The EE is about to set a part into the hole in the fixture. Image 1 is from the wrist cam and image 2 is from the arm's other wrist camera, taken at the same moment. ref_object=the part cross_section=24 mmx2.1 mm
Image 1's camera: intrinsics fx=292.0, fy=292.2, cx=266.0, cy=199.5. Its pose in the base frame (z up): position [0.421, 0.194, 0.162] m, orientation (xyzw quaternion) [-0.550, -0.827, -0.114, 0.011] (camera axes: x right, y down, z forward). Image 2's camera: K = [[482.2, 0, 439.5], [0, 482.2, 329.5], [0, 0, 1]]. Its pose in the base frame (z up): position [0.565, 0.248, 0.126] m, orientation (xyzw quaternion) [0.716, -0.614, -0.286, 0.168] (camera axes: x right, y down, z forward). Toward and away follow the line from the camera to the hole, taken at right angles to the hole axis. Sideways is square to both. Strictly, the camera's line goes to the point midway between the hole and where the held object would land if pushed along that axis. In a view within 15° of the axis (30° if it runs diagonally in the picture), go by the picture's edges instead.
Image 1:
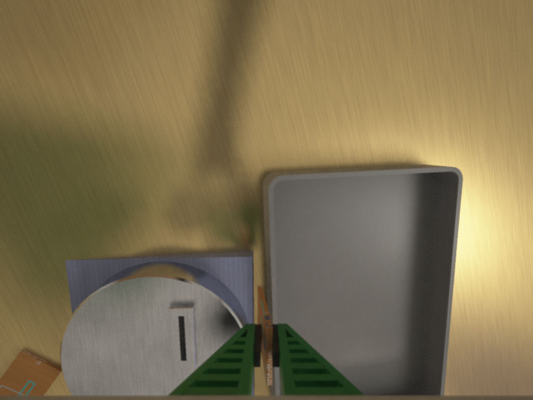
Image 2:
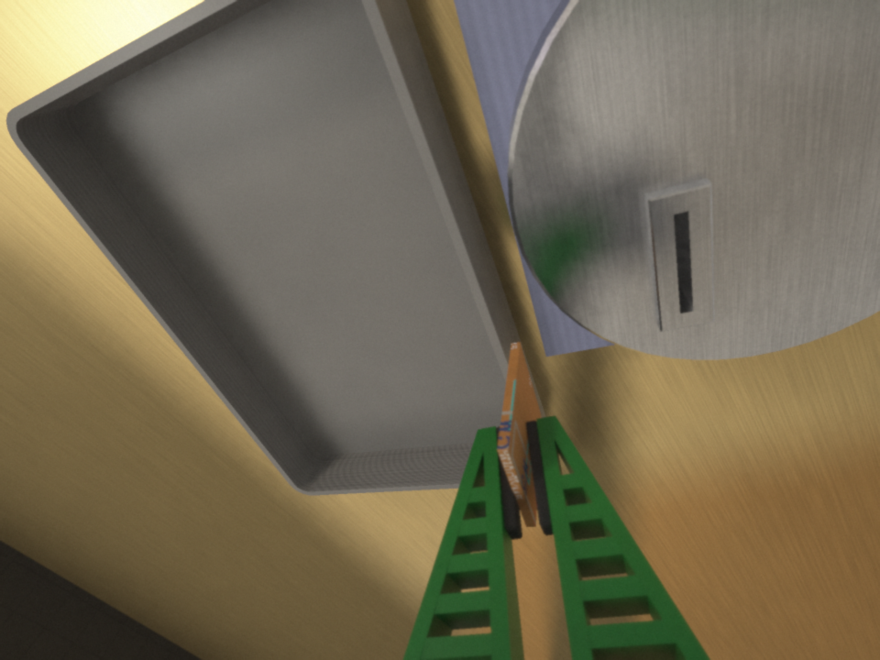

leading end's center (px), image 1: (259, 309)
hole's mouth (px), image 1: (182, 338)
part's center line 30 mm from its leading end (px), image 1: (268, 353)
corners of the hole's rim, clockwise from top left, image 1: (178, 316), (184, 316), (186, 360), (180, 360)
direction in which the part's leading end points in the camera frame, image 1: [-0.13, -0.18, 0.97]
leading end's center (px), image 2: (527, 380)
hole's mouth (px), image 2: (684, 265)
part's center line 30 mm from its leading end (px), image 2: (518, 482)
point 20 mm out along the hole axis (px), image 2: (716, 317)
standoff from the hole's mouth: 7 mm
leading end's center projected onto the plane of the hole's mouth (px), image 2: (526, 363)
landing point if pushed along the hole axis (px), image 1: (259, 301)

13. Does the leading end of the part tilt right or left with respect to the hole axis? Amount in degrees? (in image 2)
right, 4.8 deg

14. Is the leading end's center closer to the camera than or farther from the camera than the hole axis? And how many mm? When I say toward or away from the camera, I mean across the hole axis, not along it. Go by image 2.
farther, 16 mm

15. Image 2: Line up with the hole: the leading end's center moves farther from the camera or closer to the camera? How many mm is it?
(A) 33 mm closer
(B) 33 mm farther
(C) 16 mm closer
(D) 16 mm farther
C

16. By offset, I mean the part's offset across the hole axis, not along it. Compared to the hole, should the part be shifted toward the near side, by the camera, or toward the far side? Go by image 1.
Toward the far side, 26 mm.

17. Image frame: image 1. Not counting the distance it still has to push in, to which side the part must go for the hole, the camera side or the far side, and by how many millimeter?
To the far side, 26 mm.

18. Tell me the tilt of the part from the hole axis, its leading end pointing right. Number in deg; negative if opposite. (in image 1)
-4.8

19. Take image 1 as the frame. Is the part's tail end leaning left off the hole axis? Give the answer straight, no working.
no
